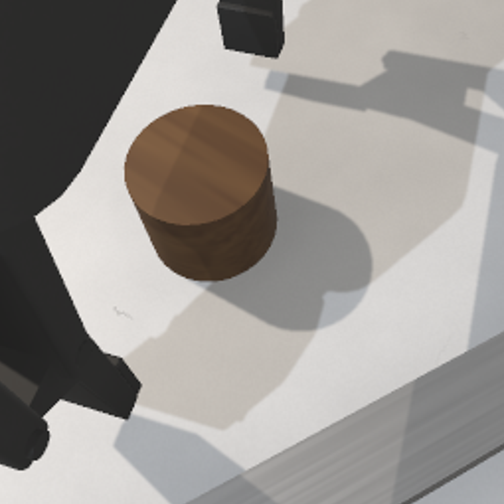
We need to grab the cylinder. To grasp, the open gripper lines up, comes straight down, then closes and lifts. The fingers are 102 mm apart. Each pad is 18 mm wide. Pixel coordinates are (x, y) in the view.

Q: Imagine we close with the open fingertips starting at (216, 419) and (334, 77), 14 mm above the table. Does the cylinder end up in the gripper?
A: No.
